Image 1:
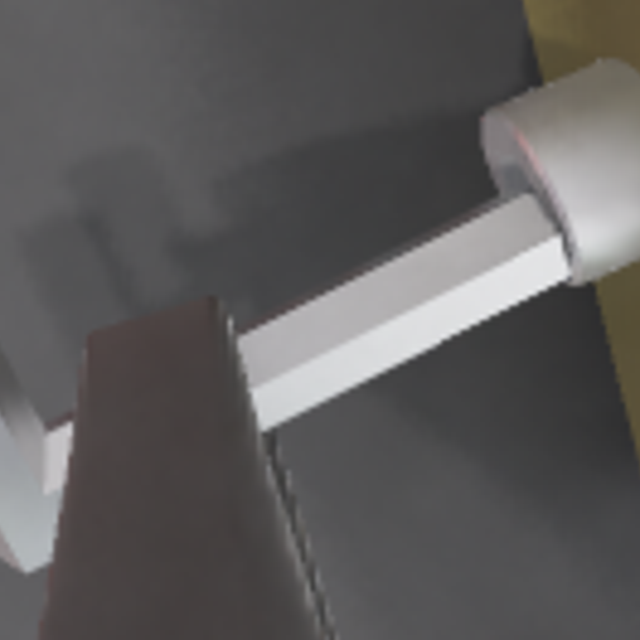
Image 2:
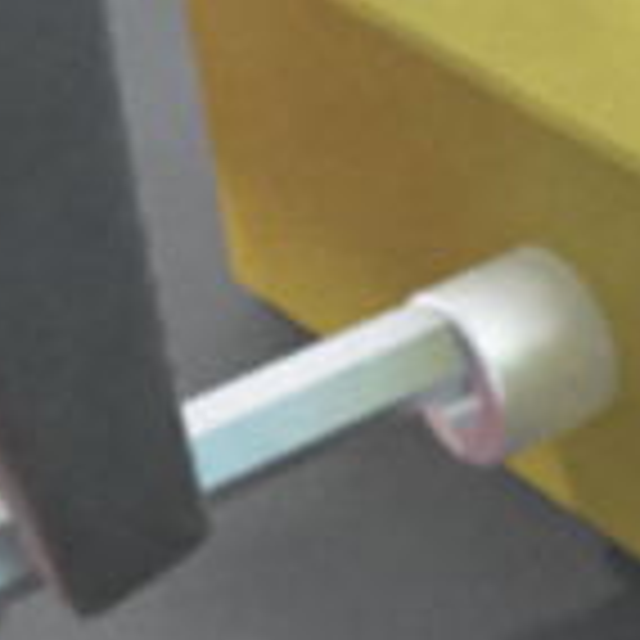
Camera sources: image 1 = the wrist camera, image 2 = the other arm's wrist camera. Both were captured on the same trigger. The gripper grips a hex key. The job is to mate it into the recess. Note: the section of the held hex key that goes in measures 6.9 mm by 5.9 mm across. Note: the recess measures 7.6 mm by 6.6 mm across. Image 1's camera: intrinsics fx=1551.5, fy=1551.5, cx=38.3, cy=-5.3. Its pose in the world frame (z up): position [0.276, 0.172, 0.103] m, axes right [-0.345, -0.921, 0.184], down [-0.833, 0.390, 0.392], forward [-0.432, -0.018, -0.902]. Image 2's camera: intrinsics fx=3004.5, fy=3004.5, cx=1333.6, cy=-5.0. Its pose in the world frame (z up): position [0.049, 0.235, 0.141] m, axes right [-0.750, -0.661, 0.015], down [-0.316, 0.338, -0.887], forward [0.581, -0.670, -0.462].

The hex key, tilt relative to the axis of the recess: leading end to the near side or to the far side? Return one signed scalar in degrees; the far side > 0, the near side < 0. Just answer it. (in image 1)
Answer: 1

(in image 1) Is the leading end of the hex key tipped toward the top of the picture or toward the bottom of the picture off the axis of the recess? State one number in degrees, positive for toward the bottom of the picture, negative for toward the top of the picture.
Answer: -3

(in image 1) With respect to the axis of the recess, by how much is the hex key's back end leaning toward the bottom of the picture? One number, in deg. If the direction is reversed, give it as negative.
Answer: 3

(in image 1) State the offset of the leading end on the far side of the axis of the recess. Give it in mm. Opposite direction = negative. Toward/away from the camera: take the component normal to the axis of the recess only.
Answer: -2.5
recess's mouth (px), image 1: (525, 199)
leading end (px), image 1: (545, 229)
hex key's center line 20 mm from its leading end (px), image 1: (274, 365)
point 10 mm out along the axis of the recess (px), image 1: (390, 257)
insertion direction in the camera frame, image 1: [0.92, -0.39, 0.02]
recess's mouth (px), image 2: (449, 383)
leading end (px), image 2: (440, 345)
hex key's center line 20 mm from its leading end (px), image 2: (176, 466)
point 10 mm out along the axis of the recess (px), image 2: (321, 447)
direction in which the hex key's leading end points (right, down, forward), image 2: [0.63, -0.31, 0.71]
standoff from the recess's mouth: 0.3 mm
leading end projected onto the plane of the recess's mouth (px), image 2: (444, 343)
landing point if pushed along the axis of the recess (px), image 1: (550, 227)

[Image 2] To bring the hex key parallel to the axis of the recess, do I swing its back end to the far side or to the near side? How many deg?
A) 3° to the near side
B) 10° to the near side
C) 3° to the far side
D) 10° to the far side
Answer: C

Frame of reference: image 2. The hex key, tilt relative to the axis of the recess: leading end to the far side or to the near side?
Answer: far side

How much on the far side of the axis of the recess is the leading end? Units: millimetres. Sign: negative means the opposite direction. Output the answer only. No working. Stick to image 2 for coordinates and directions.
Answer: -2.2
